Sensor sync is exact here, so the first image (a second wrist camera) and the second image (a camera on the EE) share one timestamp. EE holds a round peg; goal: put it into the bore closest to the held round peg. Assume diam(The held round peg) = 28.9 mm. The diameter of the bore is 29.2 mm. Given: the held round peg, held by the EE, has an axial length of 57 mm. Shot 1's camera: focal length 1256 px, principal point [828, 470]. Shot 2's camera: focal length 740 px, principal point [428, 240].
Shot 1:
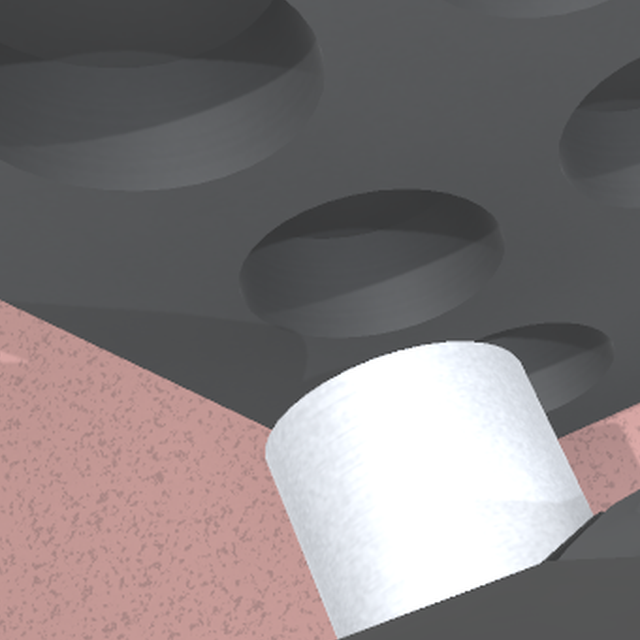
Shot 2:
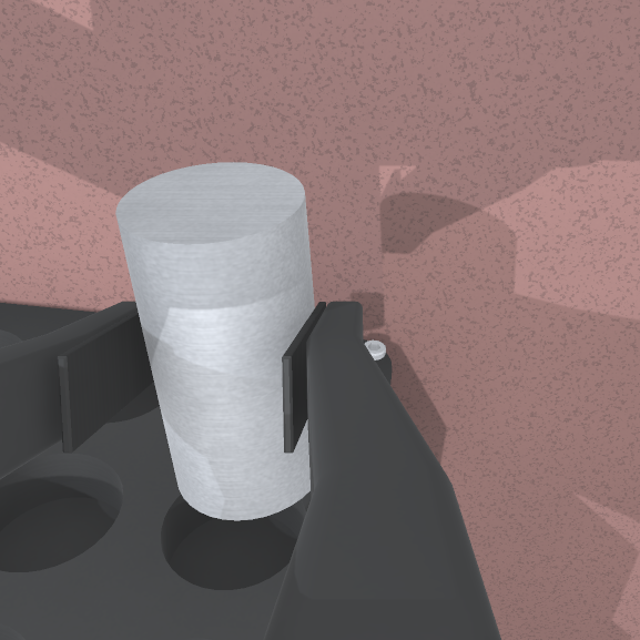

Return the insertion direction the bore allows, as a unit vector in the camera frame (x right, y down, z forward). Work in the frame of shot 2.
[-0.11, 0.85, 0.52]

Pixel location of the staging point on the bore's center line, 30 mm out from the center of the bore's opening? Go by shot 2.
[231, 419]

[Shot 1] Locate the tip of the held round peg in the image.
[400, 417]

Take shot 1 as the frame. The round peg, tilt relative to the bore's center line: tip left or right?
left

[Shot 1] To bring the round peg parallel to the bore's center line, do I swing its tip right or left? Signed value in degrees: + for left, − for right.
-6

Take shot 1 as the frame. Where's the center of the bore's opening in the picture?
[377, 268]

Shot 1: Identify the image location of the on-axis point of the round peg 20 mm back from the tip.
[469, 574]

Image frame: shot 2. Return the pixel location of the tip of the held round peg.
[253, 460]

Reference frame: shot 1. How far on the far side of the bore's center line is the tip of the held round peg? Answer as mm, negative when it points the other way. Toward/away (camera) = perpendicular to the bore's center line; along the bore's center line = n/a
3.3

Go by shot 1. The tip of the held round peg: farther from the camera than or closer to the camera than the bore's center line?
farther

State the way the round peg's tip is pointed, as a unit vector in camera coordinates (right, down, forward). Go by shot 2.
[-0.01, 0.87, 0.49]

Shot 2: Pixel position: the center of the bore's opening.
[235, 524]

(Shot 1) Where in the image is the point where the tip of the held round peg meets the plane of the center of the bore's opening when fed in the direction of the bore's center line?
[361, 288]

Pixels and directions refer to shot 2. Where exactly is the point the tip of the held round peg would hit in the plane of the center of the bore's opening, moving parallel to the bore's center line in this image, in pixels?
[254, 517]

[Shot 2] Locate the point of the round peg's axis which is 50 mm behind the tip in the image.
[219, 239]

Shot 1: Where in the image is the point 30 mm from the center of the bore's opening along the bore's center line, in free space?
[450, 504]

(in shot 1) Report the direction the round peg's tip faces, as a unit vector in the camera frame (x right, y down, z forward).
[-0.46, -0.84, 0.28]

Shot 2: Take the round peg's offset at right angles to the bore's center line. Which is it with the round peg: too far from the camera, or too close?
Too far from the camera, 1.4 mm.

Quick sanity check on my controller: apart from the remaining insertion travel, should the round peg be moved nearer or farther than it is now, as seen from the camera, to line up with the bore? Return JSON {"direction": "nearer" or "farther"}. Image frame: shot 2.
{"direction": "nearer"}

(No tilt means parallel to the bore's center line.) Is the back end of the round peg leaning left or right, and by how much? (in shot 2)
Left, 5°

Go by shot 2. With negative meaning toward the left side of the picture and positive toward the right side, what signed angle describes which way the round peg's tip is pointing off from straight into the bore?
+5°
